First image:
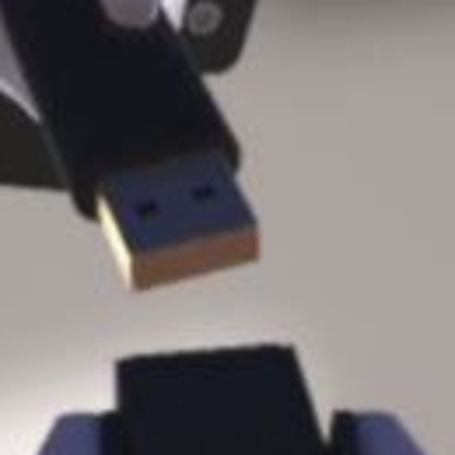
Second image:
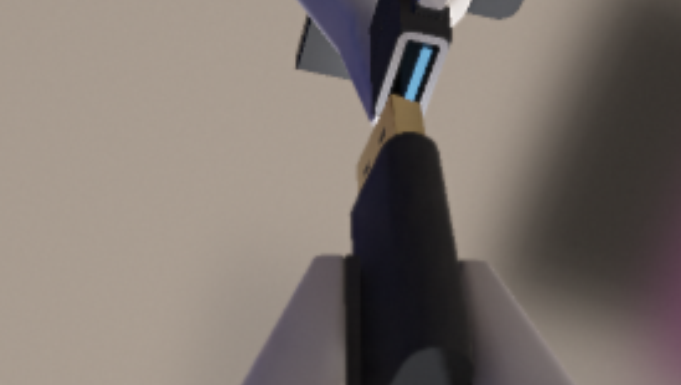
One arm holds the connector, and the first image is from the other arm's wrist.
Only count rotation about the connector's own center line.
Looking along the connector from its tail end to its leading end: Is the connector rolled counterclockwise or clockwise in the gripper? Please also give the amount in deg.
Clockwise, 18.7°

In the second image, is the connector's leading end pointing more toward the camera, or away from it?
Away
